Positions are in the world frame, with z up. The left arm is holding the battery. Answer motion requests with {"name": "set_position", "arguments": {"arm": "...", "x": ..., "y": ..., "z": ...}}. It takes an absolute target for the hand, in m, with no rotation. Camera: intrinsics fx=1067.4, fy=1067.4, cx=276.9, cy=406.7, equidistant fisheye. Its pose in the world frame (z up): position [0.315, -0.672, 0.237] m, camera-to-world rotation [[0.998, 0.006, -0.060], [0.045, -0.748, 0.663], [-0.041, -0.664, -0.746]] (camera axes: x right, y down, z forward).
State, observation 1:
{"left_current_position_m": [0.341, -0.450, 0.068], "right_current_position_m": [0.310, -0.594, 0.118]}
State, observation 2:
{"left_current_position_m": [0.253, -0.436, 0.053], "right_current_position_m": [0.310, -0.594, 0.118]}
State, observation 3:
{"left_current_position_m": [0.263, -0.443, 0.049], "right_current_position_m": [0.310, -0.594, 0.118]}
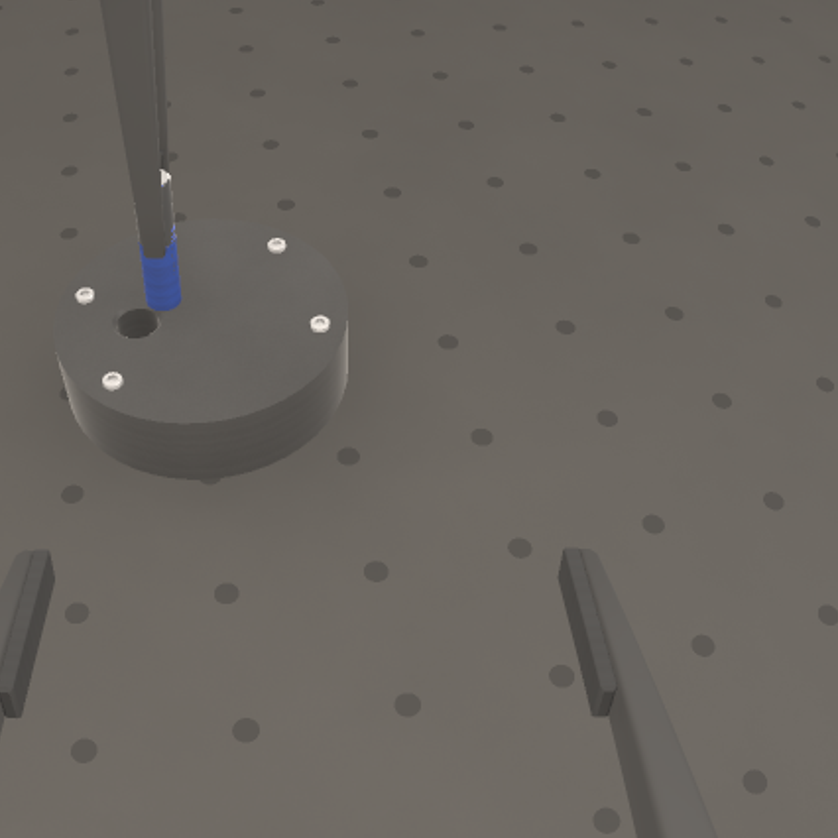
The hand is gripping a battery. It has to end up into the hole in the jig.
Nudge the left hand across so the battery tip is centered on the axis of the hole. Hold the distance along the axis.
{"name": "set_position", "arguments": {"arm": "left", "x": 0.256, "y": -0.450, "z": 0.049}}

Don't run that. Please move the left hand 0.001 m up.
{"name": "set_position", "arguments": {"arm": "left", "x": 0.263, "y": -0.443, "z": 0.050}}
